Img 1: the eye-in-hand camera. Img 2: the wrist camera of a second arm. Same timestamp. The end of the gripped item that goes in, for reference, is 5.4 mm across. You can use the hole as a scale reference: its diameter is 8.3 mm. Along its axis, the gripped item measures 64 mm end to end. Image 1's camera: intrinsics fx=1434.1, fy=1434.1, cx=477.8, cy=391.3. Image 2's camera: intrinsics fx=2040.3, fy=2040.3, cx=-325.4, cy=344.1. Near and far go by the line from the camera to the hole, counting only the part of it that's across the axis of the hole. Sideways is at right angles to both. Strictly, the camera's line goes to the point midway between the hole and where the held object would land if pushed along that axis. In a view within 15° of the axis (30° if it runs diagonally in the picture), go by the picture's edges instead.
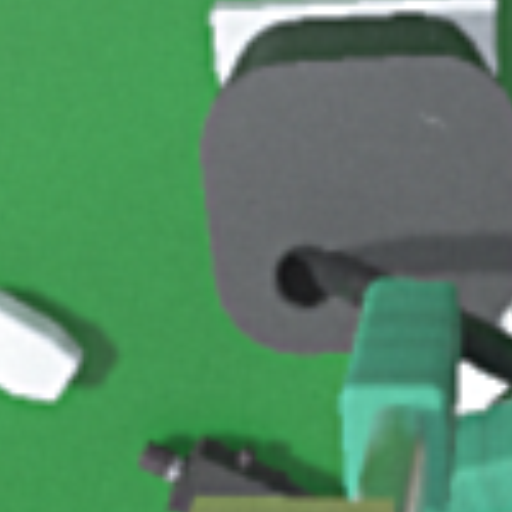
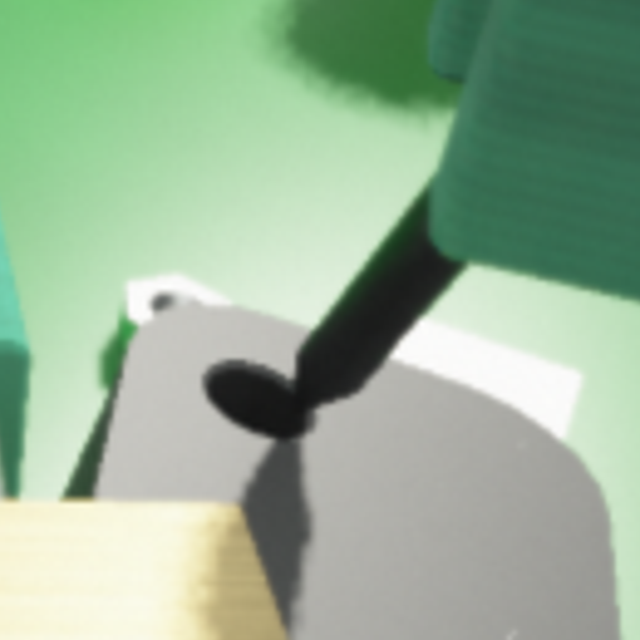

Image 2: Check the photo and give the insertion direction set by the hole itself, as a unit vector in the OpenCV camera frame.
[-0.20, 0.76, 0.62]
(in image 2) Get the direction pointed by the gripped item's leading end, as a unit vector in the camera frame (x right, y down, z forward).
[-0.06, 0.43, 0.90]
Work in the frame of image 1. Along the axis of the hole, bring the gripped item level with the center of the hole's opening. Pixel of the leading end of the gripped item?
[309, 257]
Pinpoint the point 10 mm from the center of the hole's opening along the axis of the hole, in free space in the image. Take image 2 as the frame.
[310, 300]
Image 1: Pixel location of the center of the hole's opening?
[308, 278]
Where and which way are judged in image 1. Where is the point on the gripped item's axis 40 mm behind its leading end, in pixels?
[462, 336]
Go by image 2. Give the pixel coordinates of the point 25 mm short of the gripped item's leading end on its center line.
[420, 258]
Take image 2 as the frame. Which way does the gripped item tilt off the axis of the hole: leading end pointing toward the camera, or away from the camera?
away
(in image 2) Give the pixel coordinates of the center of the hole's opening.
[259, 399]
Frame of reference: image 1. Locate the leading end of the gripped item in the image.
[309, 258]
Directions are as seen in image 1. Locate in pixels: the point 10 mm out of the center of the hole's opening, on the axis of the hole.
[306, 301]
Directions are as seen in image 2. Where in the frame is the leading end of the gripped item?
[295, 410]
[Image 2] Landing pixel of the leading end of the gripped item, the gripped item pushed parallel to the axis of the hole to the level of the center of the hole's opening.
[293, 413]
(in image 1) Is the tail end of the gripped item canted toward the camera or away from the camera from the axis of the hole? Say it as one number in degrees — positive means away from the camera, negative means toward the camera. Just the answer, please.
-5
